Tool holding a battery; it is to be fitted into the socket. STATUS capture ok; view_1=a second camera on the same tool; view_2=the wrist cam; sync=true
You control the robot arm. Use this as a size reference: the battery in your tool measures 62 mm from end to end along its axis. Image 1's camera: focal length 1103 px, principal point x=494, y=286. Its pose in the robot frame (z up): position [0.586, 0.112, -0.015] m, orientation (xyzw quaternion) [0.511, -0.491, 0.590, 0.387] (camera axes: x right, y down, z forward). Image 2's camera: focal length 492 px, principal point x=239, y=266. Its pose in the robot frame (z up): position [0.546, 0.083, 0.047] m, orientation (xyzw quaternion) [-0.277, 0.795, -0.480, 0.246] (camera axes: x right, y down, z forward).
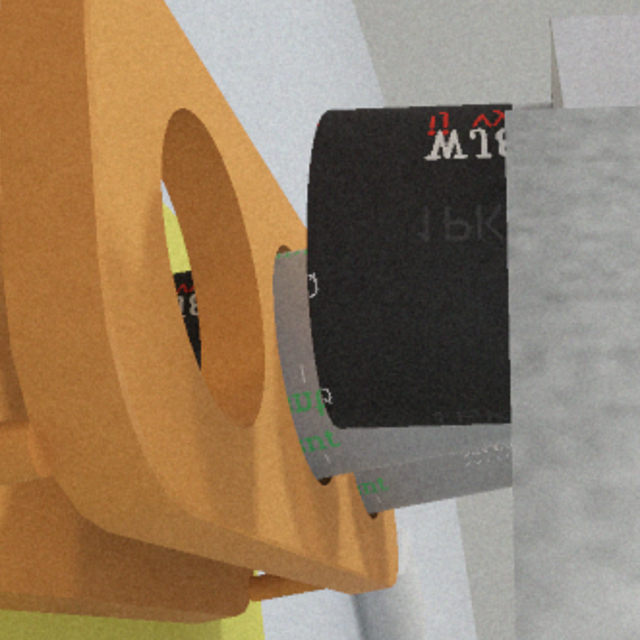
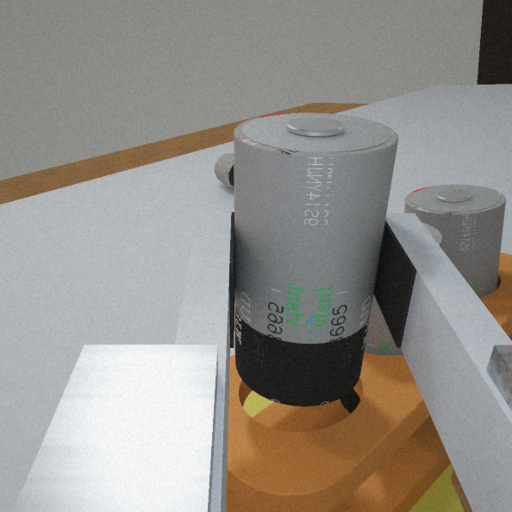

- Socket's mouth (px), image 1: x=219, y=269
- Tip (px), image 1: x=334, y=269
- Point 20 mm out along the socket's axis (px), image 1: x=399, y=235
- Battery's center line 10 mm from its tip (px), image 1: x=430, y=266
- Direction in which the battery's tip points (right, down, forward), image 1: [-1.00, 0.03, 0.02]
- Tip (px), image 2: x=297, y=361
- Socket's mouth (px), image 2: x=299, y=386
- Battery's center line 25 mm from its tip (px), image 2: x=303, y=280
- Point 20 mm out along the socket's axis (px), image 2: x=294, y=327
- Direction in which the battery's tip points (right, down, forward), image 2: [0.00, 0.87, 0.50]
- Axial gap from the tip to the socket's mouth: 13 mm
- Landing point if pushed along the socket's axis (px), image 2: x=300, y=400
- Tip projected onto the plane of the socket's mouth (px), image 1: x=211, y=292
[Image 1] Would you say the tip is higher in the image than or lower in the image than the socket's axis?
Lower
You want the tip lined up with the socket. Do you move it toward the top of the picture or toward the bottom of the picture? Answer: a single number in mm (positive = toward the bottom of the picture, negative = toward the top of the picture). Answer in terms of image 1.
-2
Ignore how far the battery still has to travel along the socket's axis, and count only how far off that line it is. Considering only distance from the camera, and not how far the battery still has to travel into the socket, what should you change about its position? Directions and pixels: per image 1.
Move it farther from the camera
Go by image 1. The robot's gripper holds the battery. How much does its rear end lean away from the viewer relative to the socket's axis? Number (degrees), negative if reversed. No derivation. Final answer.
-1.2
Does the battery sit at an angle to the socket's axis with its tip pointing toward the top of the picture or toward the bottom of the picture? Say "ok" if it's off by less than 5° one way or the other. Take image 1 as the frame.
Up
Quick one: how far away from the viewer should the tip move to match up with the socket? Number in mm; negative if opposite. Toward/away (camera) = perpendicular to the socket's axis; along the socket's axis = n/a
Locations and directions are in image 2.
6
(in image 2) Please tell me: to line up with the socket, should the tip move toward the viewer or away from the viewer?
Away
